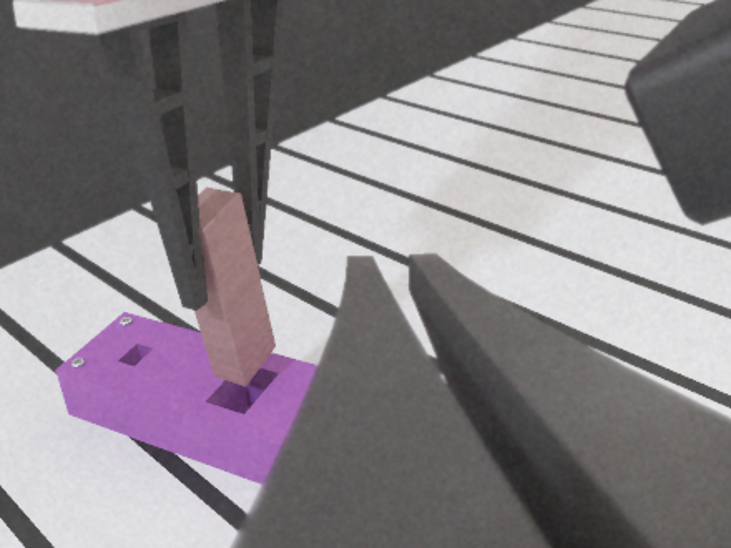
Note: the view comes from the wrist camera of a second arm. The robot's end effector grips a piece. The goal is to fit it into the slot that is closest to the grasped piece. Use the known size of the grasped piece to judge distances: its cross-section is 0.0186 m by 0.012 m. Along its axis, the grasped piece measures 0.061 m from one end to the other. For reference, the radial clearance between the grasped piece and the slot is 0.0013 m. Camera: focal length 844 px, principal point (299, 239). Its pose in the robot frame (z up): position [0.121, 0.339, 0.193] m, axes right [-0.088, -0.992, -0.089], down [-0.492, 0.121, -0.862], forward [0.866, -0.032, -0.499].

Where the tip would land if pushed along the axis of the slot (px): (248, 380)

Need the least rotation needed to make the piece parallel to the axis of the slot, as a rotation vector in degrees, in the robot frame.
[4, 6, 0]
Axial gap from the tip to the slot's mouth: 7 mm

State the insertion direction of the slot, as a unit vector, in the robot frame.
[0.00, 0.00, -1.00]
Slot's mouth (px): (242, 387)
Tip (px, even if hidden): (245, 362)

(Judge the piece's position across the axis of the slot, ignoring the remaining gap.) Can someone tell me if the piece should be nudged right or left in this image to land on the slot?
It should be nudged left.
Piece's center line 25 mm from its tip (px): (230, 303)

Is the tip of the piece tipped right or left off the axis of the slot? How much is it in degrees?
5° right

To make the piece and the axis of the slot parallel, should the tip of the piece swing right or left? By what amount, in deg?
5° left
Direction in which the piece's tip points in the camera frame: [0.15, 0.79, 0.59]

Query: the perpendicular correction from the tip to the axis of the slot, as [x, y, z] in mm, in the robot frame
[-3.3, 1.9, 0.0]

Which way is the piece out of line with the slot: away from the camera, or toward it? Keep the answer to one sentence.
It is out of line away from the camera.

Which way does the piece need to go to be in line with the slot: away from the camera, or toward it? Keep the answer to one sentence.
It needs to go toward the camera.

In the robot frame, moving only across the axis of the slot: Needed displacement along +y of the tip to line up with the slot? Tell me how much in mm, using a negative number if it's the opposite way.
2

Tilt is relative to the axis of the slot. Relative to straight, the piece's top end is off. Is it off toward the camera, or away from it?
toward
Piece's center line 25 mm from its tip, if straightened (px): (235, 297)
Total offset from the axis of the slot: 4 mm
